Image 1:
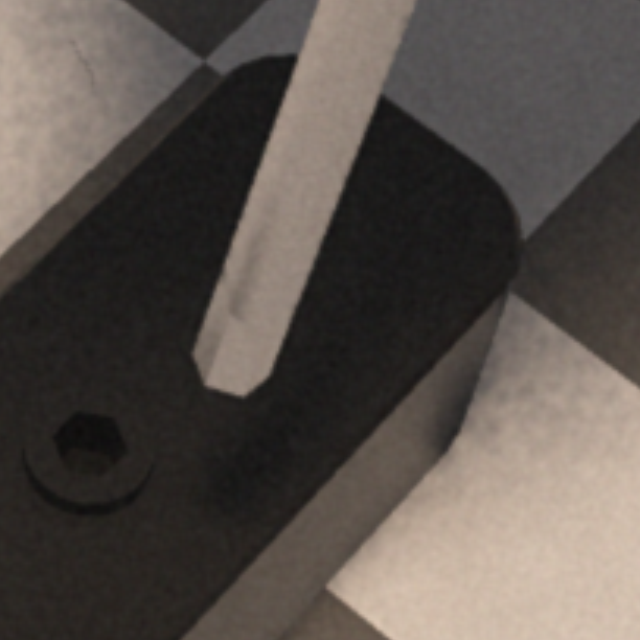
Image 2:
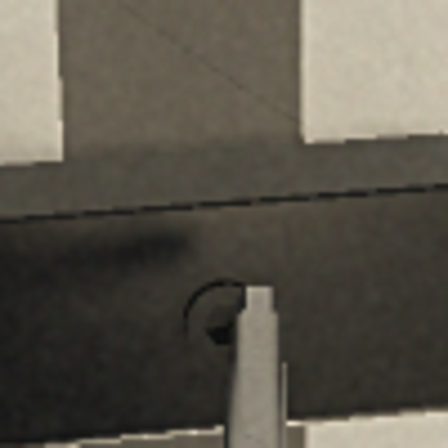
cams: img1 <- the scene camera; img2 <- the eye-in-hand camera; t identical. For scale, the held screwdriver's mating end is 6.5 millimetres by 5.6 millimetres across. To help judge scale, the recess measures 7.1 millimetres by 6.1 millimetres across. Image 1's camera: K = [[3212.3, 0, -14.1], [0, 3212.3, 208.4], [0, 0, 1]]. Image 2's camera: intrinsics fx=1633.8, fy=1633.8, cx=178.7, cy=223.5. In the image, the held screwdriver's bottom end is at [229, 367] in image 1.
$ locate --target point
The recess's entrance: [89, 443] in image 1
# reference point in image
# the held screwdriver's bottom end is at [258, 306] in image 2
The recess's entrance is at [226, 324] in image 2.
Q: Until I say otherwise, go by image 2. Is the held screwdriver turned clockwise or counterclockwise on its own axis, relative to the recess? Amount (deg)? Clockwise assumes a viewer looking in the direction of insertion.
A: 3° clockwise

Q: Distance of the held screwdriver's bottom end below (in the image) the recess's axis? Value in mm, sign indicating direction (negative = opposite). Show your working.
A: Leading end at [258, 306], recess at [226, 324]
Gap along the axis ≈ 29.7 mm
Pushed straight in, it lands at [218, 245]
Its miss has a component of 79.4 px up in the image
Scale that way ≈ 6.55 px/mm
Offset = 79.4 / 6.55 = 12.1 mm
Answer: -12.1

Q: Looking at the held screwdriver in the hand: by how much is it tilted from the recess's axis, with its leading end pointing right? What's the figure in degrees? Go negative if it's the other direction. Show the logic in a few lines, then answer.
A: Leading end at [258, 306]
30 mm back along its center line: [256, 391]
If it were straight, that would be at [312, 387]
The difference has a component of 54.9 px left
At about 8.89 px/mm, that's 54.9 / 8.89 = 6.2 mm
Its back end leans asin(6.2 / 30) = 12° that way, so its leading end points right
Answer: 12

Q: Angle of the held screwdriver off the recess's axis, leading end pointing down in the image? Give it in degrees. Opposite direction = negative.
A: -1
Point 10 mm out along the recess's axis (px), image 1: [96, 394]
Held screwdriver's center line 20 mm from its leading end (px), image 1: [286, 216]
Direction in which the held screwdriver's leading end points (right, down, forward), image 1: [-0.16, 0.63, 0.76]
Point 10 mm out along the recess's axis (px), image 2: [239, 346]
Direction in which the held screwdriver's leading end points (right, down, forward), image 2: [0.05, -0.26, 0.96]
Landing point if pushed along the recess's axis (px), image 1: [197, 519]
